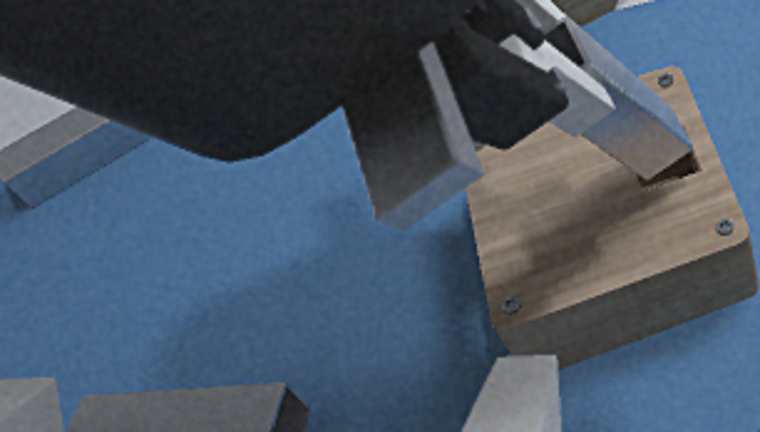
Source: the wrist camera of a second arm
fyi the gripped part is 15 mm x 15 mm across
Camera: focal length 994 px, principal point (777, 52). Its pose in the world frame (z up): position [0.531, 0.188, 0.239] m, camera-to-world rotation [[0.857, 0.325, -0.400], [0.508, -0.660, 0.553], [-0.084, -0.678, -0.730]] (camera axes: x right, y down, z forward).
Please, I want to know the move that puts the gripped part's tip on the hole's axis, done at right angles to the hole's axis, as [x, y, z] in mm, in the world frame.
[-3.6, 3.5, 0.0]
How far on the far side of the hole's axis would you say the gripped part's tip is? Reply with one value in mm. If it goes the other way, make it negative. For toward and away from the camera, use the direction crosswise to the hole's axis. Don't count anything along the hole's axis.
-5
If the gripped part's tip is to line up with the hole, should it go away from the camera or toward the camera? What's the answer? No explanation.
Away
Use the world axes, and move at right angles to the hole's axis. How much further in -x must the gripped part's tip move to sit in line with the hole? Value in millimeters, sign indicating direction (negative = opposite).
4
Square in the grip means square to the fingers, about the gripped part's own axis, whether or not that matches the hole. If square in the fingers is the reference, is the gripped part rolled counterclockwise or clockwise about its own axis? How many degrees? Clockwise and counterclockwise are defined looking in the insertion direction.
0°
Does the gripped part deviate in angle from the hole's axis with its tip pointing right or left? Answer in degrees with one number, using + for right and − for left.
19
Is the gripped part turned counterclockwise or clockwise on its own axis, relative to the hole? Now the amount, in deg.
5° counterclockwise
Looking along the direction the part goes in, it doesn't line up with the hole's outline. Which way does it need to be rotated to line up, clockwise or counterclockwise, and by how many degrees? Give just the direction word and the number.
clockwise 5
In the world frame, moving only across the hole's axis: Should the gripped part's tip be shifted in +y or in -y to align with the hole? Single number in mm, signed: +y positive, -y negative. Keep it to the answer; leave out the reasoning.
4
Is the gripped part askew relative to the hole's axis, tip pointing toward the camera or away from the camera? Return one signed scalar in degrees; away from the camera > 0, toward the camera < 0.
11
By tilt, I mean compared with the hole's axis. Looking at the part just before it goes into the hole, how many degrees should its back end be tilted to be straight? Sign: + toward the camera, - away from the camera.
-11°
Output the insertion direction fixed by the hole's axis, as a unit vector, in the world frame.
[0.00, 0.00, -1.00]
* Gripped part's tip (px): (657, 142)
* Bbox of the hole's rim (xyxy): [627, 127, 699, 190]
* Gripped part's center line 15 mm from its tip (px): (630, 121)
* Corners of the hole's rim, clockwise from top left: (627, 146), (682, 127), (699, 170), (642, 190)
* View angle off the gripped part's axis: 34°
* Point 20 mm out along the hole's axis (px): (649, 110)
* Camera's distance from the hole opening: 27.0 cm
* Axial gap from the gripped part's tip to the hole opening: 13 mm
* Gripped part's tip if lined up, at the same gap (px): (654, 127)
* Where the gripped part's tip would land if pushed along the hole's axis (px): (666, 172)
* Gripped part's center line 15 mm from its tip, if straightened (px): (647, 105)
